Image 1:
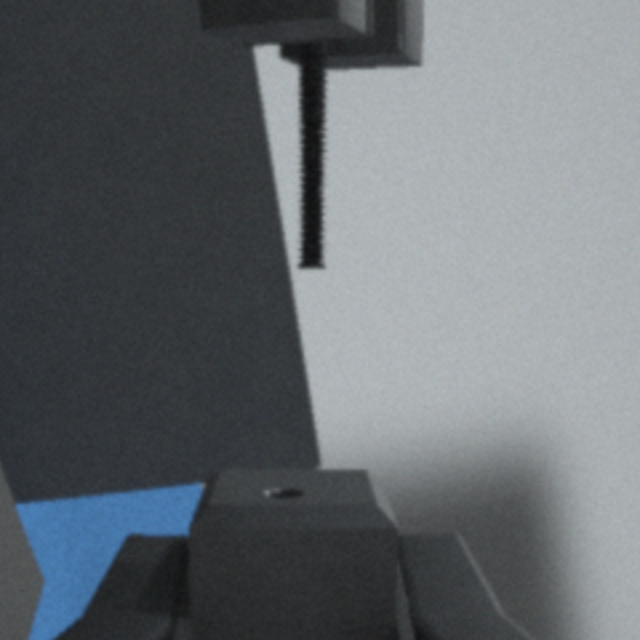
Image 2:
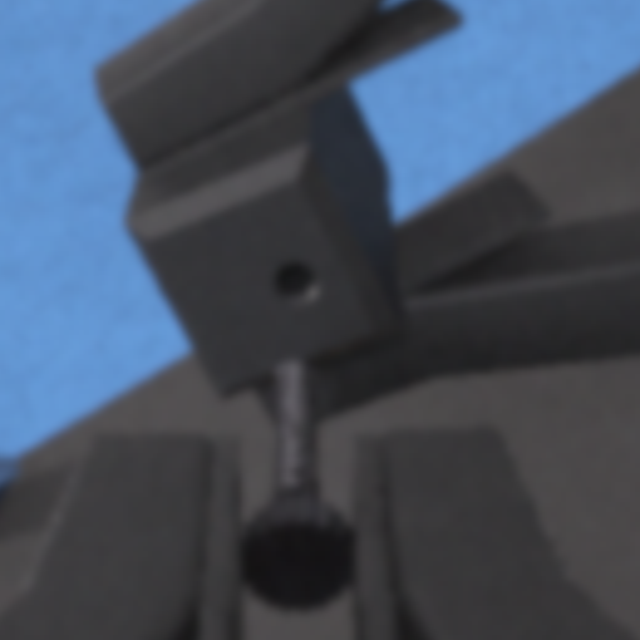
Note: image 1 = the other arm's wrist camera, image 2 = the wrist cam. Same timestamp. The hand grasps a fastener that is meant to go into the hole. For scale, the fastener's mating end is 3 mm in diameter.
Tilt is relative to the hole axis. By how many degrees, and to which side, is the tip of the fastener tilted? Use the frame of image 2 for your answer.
2° to the left
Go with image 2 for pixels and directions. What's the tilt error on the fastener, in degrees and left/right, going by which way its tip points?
2° left
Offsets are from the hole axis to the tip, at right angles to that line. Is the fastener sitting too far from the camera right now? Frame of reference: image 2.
No
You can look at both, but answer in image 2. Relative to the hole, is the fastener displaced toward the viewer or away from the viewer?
Toward the viewer
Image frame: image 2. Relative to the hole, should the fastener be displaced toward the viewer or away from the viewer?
Away from the viewer
